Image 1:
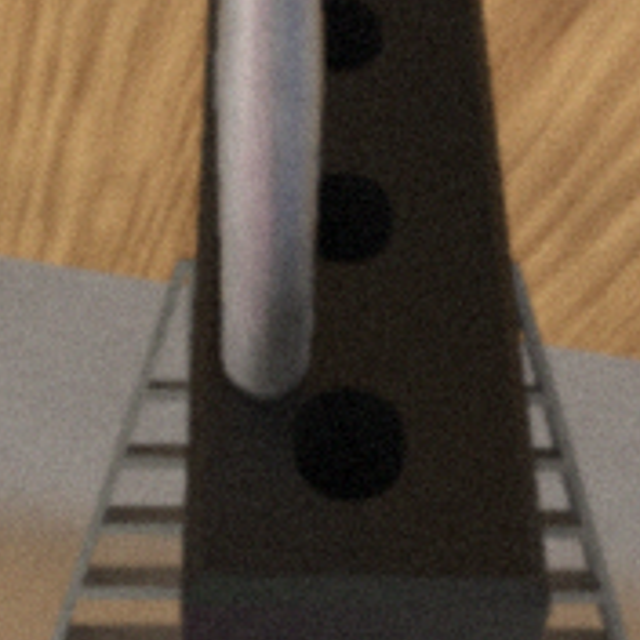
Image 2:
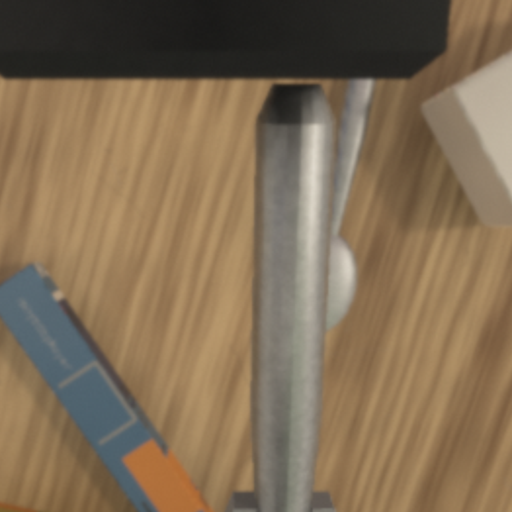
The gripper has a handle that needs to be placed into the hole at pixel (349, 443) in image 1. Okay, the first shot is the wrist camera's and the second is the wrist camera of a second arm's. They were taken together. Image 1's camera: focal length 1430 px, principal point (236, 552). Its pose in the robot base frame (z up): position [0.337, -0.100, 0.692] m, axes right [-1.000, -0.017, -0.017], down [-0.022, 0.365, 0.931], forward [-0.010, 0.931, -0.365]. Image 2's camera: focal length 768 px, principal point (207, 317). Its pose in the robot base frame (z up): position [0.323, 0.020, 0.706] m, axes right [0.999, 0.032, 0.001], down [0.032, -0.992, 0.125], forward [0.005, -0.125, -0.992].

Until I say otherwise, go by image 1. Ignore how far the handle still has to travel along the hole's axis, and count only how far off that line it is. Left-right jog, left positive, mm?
-9.1 mm
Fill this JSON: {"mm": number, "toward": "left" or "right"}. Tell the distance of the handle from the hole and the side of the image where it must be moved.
{"mm": 9.1, "toward": "right"}
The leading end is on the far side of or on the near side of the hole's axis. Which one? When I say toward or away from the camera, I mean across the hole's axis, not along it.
Far side
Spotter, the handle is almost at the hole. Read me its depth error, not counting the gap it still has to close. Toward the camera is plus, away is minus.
-8.3 mm
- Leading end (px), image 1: (266, 371)
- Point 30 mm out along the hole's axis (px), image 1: (368, 235)
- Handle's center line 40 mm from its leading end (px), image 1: (269, 64)
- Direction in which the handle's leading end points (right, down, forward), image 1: [0.01, 0.53, 0.85]
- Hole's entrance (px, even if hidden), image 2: (219, 77)
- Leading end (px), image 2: (296, 84)
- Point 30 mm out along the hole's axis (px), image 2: (218, 358)
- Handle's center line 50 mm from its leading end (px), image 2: (282, 483)
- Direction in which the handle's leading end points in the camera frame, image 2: [0.00, -0.95, -0.31]
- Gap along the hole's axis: 0.8 mm
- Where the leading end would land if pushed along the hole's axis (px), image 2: (296, 76)
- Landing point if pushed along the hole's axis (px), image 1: (266, 376)
